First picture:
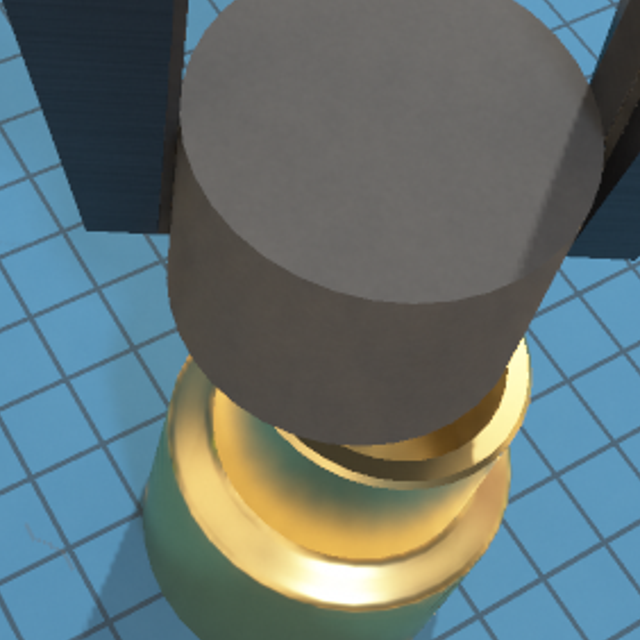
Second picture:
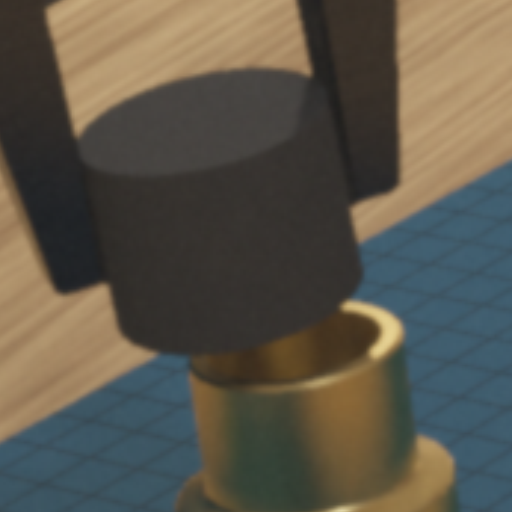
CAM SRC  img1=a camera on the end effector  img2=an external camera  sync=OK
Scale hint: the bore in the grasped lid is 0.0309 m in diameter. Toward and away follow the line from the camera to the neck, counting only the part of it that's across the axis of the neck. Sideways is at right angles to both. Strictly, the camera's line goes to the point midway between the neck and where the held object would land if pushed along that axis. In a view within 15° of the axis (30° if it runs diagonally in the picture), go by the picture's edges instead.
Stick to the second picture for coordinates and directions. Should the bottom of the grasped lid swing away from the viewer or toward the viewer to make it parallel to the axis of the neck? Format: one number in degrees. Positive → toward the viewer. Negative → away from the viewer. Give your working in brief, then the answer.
If it were straight, the grasped lid would be seen about 68° from end-on
It's seen about 66° from end-on
Its back end leans 68 - 66 = 2° toward the viewer, so its bottom points away from the viewer
Answer: 2

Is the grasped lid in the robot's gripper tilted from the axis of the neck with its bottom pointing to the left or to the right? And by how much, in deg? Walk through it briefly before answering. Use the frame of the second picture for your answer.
Bottom at [241, 298]
20 mm back along its center line: [213, 170]
If it were straight, that would be at [222, 166]
The difference has a component of 10.2 px to the left
At about 7.26 px/mm, that's 10.2 / 7.26 = 1.4 mm
Its back end leans asin(1.4 / 20) = 4° that way, so its bottom points to the right
Answer: 4 degrees right
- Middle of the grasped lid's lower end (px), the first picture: [344, 280]
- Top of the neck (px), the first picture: [388, 346]
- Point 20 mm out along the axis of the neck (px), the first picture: [440, 244]
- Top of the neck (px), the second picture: [295, 343]
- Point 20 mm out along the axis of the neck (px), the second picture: [277, 212]
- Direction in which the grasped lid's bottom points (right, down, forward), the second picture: [0.14, 0.94, 0.32]
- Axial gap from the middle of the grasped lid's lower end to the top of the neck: 7.5 mm
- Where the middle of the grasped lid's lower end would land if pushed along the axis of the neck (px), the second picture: [248, 346]
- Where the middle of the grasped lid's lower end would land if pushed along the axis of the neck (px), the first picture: [328, 317]

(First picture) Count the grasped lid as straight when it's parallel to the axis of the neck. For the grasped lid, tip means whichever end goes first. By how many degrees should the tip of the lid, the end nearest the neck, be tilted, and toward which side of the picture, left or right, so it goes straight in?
4° to the left

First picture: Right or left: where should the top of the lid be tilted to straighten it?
right
